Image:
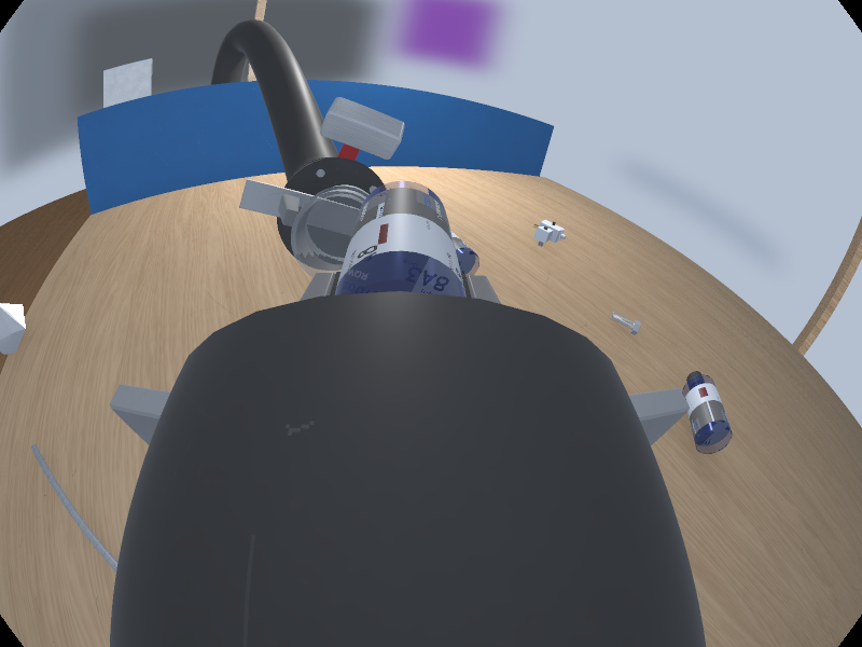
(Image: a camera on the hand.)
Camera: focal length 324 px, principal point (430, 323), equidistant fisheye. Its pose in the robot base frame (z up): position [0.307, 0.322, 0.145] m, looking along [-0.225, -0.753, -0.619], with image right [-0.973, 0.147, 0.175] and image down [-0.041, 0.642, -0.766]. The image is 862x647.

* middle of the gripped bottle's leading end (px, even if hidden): (402, 220)
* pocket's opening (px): (337, 238)
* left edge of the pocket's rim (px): (296, 243)
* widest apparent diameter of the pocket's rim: 84 px
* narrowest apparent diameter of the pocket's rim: 82 px
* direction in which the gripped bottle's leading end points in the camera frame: [-0.06, -0.68, 0.73]
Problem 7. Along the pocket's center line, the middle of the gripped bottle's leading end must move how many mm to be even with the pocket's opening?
Unclear when looking along the axis: roughly 14 to 29 mm. A look from the side would help.
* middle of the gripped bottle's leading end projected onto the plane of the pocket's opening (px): (396, 214)
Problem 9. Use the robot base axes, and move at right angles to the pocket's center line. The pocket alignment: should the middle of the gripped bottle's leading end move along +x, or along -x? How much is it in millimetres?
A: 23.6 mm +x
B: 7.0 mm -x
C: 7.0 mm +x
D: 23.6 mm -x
A
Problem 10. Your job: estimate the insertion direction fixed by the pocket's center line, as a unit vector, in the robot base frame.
[0.02, -0.97, -0.25]
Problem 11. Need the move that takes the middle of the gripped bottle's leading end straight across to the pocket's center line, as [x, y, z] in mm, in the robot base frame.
[23.6, 3.6, -11.2]
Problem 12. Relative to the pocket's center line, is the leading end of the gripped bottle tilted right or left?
right
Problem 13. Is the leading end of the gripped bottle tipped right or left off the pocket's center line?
right
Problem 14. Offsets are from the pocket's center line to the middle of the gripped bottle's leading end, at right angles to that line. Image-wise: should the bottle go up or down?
Down
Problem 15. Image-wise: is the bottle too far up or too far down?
Too far up
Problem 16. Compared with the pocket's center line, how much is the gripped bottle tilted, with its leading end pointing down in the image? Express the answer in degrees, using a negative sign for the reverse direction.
-17
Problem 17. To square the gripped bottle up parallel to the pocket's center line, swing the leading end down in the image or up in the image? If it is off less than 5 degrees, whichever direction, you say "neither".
down
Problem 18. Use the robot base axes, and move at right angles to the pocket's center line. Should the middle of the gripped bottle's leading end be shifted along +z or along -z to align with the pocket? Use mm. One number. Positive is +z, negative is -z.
-11.2
